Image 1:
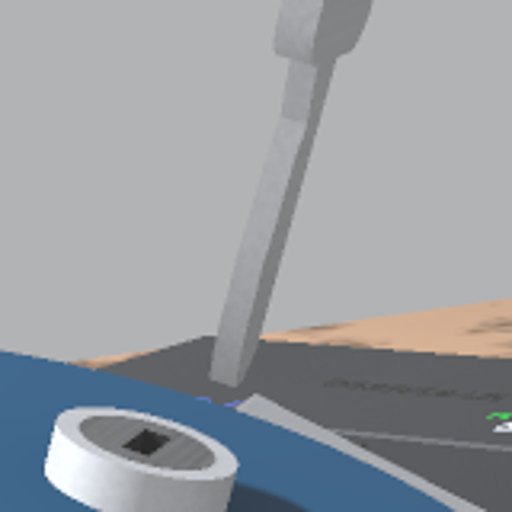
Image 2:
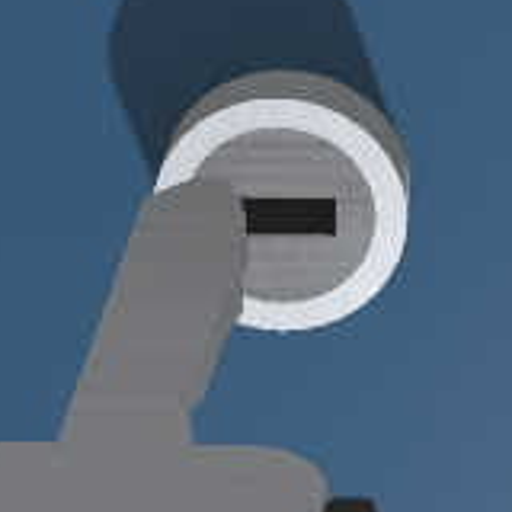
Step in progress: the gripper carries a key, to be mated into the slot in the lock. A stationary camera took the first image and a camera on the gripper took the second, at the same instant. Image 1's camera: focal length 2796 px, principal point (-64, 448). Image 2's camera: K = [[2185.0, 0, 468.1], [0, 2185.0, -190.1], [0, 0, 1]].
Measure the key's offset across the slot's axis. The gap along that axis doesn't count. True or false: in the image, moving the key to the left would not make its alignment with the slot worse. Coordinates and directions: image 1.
True
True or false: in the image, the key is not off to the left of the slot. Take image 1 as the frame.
True
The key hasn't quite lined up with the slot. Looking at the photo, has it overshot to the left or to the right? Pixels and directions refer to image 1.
It has overshot to the right.
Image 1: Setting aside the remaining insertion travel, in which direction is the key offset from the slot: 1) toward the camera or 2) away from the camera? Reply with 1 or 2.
2
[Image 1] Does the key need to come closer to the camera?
Yes.
